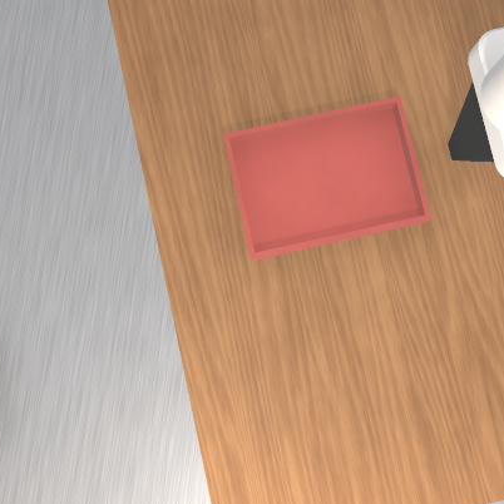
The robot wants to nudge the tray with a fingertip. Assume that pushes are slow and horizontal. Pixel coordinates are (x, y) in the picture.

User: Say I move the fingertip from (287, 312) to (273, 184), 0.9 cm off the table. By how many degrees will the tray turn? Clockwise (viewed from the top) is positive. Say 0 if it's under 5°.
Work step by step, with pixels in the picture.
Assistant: In the picture, it goes mostly up.
The center of mass is at (325, 179).
The push's line passes left of the center of mass.
Pushing up, left of the center of mass, turns it clockwise.
Answer: 31
